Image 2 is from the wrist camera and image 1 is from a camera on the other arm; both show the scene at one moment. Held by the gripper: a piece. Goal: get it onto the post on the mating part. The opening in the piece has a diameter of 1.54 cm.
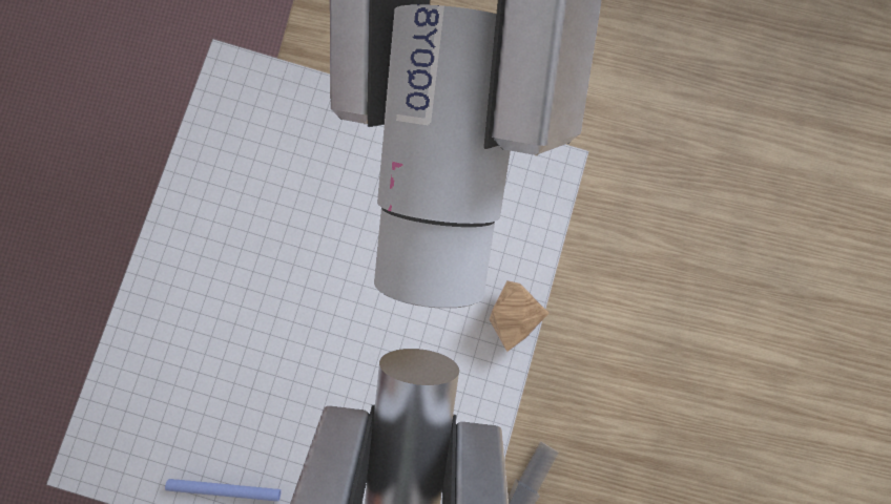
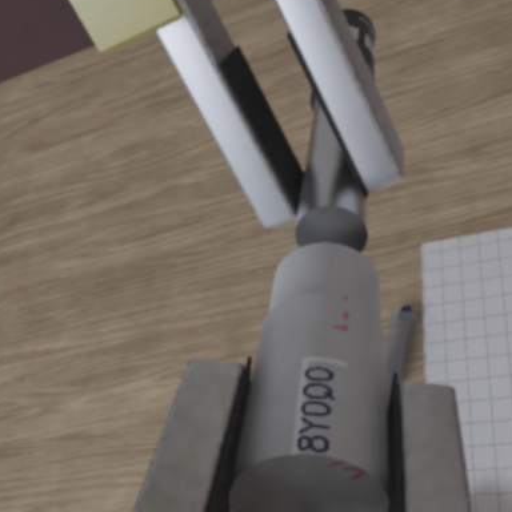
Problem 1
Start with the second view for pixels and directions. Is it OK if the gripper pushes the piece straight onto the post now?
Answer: Yes. It's lined up and straight, so slide it straight on.
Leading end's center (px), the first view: x=429, y=288
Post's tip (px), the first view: x=419, y=365
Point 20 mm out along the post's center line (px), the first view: x=432, y=263
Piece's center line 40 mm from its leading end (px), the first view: x=457, y=58
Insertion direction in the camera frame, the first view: [-0.12, 0.96, 0.24]
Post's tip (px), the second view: x=331, y=235
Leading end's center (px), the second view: x=327, y=283
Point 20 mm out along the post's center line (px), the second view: x=326, y=300
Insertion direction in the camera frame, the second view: [0.04, -0.55, 0.84]
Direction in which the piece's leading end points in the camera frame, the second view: [0.04, -0.54, 0.84]
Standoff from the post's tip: 15.3 mm
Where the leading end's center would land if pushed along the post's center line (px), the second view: x=331, y=235
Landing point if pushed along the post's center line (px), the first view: x=419, y=365
